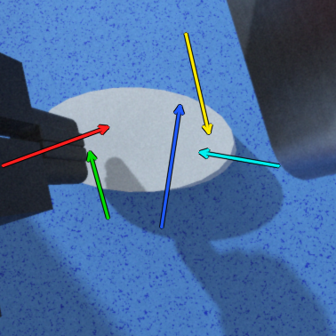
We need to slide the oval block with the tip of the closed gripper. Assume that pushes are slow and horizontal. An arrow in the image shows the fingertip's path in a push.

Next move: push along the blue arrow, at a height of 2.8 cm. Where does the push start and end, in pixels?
From (161, 227) to (180, 106)

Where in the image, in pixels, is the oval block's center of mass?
(143, 142)

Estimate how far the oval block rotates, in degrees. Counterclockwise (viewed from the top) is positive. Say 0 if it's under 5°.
54
